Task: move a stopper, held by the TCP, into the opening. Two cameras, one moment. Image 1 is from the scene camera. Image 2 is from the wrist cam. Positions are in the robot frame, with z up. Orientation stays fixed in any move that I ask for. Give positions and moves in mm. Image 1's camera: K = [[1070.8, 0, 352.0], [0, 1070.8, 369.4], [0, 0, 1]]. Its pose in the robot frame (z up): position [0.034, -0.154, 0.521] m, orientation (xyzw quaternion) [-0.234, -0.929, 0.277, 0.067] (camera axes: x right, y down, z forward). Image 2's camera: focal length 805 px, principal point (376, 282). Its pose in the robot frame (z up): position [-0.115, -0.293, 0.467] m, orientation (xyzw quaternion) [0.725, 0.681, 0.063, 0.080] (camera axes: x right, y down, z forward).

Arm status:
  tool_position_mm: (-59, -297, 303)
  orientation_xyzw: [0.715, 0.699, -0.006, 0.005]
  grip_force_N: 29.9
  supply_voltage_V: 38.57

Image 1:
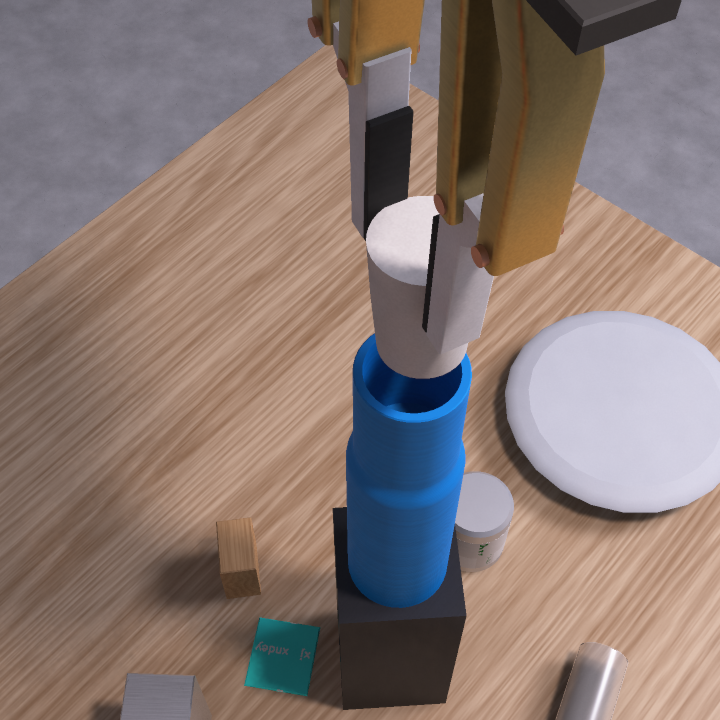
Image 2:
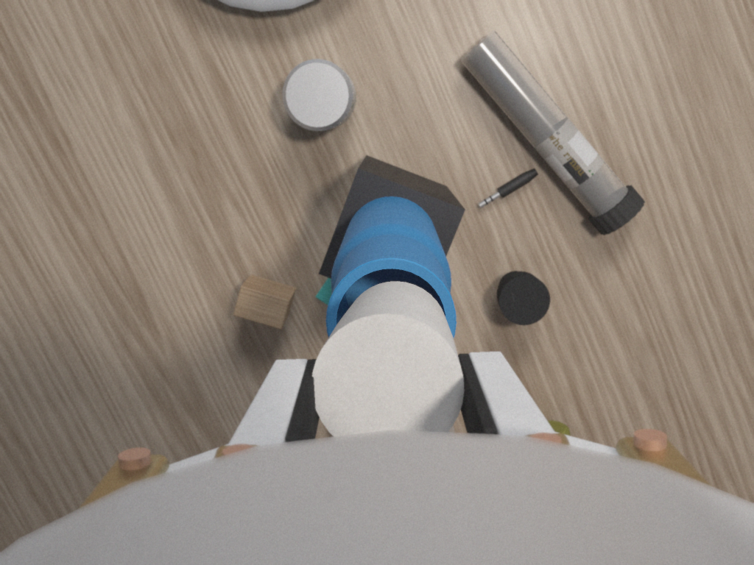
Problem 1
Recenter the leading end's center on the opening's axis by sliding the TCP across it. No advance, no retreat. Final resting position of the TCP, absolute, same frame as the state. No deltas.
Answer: (-57, -298, 303)
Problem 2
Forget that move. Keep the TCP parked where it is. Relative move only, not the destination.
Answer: (0, 0, 0)
